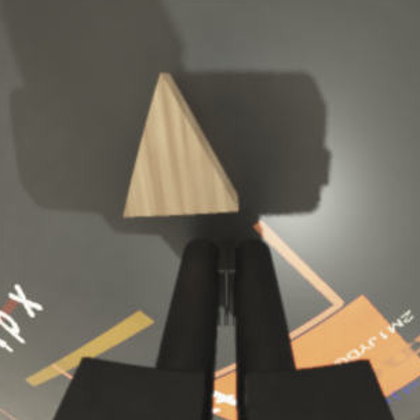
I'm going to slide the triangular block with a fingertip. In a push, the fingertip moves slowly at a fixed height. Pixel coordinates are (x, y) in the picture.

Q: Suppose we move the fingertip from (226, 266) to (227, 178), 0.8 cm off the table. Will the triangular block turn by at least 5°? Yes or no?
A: Yes
